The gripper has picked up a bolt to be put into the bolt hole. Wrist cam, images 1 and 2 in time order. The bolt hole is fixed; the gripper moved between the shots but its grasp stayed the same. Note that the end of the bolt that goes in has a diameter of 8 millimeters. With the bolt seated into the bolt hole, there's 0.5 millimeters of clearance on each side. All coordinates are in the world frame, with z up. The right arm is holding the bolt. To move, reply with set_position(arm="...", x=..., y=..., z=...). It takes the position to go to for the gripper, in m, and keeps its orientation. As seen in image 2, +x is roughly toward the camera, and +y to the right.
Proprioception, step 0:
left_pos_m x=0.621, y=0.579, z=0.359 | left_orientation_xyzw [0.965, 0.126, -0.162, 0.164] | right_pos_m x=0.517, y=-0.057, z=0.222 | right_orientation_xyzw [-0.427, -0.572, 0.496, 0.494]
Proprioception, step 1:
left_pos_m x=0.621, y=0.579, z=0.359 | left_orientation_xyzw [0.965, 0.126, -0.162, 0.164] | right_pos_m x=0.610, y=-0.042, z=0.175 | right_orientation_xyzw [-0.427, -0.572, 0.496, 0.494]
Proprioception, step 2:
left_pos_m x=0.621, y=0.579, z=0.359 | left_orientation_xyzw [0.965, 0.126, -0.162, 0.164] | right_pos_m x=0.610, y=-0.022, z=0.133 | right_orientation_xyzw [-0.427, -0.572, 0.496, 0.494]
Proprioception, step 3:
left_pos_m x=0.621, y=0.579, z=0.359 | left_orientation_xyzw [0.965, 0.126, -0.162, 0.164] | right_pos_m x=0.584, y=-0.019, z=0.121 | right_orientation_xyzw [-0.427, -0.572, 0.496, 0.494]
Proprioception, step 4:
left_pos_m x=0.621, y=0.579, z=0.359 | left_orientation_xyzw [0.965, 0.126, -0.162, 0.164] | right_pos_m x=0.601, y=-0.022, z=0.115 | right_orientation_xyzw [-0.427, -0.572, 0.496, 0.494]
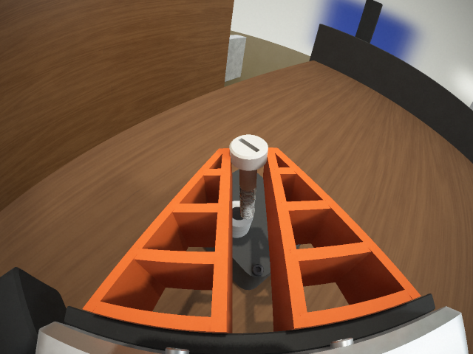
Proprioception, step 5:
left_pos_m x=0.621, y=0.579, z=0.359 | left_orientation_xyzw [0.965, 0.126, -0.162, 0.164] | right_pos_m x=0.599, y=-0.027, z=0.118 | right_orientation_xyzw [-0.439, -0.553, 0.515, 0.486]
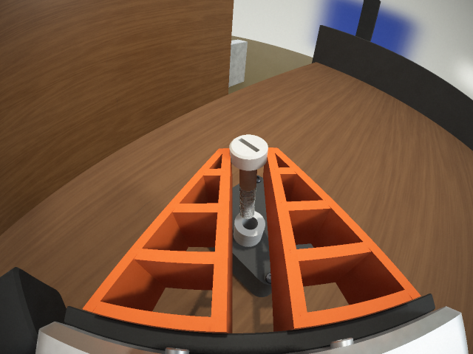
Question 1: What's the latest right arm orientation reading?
[-0.439, -0.553, 0.515, 0.486]

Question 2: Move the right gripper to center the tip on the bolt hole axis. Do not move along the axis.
set_position(arm="right", x=0.602, y=-0.025, z=0.118)

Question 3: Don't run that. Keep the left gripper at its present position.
set_position(arm="left", x=0.621, y=0.579, z=0.359)
